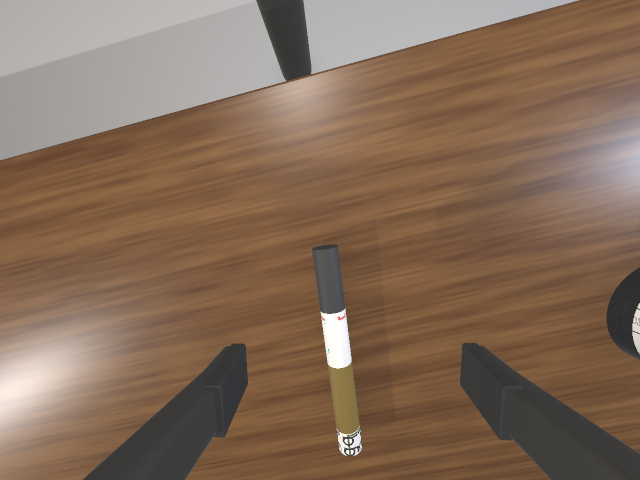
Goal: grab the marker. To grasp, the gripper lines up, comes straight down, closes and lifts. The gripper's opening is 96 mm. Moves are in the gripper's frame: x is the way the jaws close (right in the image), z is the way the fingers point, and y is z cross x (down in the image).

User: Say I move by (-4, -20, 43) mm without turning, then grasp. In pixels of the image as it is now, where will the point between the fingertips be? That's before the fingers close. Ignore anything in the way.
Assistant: (338, 290)

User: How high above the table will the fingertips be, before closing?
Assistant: 16 mm

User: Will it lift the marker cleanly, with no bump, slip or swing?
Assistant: No
